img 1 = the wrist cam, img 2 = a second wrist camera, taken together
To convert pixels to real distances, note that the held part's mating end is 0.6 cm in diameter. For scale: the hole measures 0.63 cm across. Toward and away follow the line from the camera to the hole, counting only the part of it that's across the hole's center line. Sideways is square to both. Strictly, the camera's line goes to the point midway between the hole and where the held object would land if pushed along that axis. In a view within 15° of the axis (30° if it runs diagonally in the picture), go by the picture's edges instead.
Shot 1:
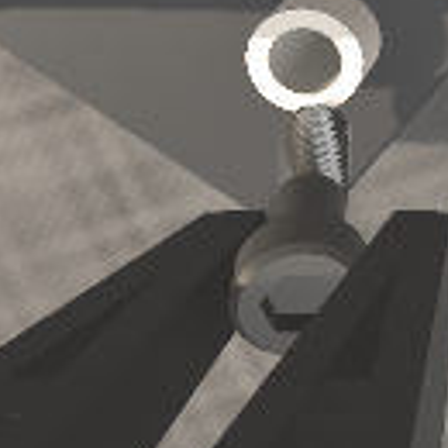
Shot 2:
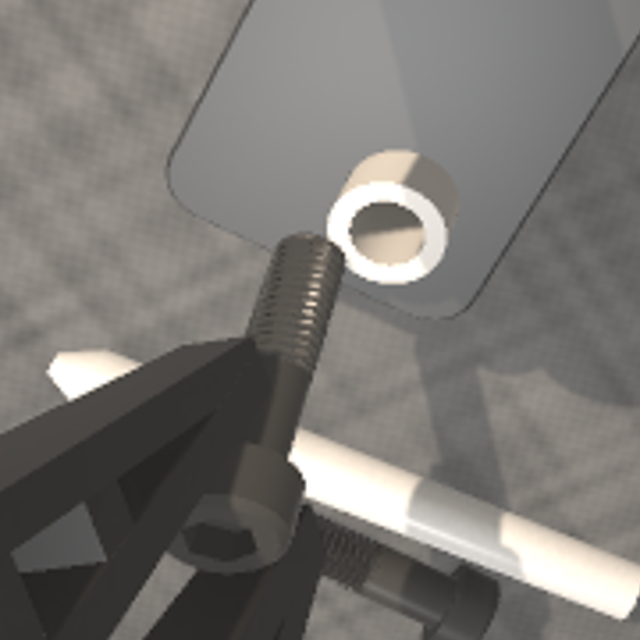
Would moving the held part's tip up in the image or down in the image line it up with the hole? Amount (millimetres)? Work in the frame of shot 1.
up, 6.5 mm

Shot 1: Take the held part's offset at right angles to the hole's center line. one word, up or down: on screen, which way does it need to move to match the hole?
up

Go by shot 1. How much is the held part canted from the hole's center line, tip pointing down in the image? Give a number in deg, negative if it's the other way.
-2

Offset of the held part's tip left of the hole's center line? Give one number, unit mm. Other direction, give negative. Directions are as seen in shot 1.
-0.4

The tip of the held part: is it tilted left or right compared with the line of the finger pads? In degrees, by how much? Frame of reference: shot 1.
left, 21°

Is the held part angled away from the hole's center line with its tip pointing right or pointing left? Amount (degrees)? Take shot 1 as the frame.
left, 14°

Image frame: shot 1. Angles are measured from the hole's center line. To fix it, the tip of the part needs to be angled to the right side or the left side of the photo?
It needs to be angled to the right side.
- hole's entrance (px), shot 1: [305, 61]
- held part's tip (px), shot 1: [314, 133]
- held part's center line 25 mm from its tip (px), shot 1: [301, 285]
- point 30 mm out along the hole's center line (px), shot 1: [166, 232]
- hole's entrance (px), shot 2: [387, 233]
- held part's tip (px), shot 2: [310, 255]
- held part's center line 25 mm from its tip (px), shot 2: [229, 510]
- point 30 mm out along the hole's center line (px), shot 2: [282, 466]
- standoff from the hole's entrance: 0.8 mm
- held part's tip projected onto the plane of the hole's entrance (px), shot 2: [313, 250]
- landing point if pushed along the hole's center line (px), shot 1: [317, 129]
